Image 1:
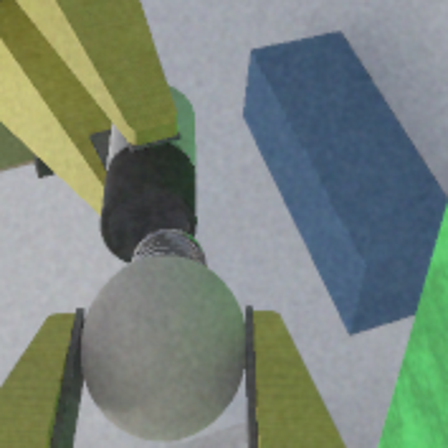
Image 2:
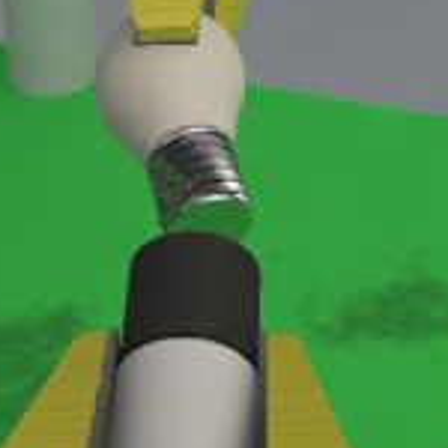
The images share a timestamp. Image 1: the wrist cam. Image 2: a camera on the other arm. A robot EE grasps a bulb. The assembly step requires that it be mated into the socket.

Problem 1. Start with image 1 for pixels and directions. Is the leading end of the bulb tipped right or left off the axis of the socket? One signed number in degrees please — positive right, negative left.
1.1
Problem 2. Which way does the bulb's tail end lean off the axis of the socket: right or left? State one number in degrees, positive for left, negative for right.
1.1
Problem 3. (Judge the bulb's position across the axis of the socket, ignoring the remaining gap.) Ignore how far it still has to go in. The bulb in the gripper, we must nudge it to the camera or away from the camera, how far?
To the camera, 1 mm.
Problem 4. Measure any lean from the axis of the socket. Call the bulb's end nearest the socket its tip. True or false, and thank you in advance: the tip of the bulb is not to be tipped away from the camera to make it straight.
True
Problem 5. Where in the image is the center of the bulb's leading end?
(169, 265)
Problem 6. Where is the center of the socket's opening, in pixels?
(148, 227)
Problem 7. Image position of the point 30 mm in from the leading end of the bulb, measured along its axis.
(163, 362)
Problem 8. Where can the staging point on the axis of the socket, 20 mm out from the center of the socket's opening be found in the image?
(143, 315)
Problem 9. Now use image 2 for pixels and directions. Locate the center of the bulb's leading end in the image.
(209, 229)
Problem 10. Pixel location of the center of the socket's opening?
(195, 269)
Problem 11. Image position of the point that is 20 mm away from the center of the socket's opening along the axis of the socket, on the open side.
(204, 136)
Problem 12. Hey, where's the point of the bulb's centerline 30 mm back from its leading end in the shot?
(163, 59)
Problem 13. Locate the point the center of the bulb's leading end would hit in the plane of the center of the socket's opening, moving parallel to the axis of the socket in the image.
(205, 286)
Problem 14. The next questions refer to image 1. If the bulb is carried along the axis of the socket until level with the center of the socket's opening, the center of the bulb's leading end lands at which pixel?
(169, 231)
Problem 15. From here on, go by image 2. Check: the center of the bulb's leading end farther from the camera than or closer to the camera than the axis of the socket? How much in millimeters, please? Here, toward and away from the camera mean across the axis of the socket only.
farther, 3 mm
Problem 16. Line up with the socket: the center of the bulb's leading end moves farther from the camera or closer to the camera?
closer
